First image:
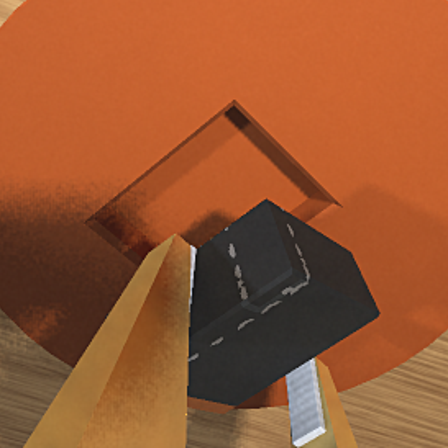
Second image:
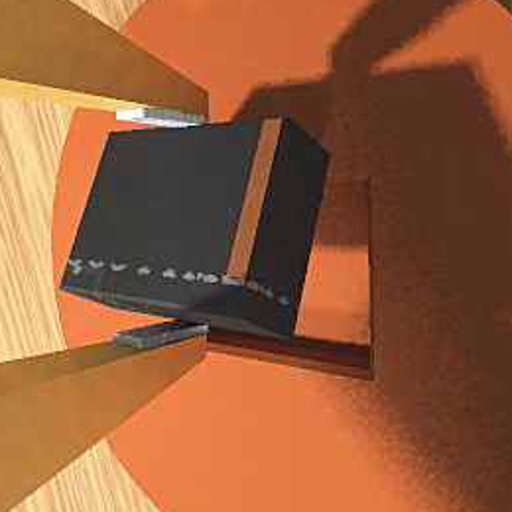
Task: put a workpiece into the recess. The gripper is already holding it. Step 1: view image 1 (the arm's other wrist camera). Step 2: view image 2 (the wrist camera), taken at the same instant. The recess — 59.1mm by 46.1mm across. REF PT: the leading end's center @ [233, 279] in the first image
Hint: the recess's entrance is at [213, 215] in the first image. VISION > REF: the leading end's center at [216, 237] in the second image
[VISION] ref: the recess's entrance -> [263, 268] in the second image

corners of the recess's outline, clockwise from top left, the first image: [92, 222], [233, 108], [334, 207], [195, 306]
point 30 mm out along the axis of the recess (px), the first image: [208, 289]
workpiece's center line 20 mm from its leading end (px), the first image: [252, 351]
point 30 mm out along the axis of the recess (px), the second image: [190, 278]
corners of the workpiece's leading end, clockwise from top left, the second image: [160, 164], [328, 159], [292, 336], [118, 306]
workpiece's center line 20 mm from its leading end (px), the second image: [164, 209]
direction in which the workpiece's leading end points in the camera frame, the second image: [0.59, 0.39, 0.70]
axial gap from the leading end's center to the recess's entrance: 19.9 mm
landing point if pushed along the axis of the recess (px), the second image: [262, 234]
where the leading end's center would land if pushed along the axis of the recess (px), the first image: [233, 232]
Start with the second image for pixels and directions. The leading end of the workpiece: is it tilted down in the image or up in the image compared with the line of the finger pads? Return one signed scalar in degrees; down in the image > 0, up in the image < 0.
21
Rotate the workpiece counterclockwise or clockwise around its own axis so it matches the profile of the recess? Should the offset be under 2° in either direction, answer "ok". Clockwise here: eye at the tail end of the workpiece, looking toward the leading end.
ok
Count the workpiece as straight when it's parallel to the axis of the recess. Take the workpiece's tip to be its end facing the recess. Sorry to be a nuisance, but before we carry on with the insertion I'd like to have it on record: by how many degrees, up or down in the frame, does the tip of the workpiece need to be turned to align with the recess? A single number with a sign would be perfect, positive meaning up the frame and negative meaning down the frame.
+21°
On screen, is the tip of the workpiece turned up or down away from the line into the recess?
down
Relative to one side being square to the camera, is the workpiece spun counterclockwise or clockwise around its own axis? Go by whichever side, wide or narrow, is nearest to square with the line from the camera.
counterclockwise
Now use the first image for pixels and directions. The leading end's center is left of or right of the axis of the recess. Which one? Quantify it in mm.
right, 6.5 mm
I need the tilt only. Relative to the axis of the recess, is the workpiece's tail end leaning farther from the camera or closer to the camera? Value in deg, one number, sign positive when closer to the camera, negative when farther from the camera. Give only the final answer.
-16
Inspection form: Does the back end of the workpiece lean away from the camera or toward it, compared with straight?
The back end leans 16° away from the camera.
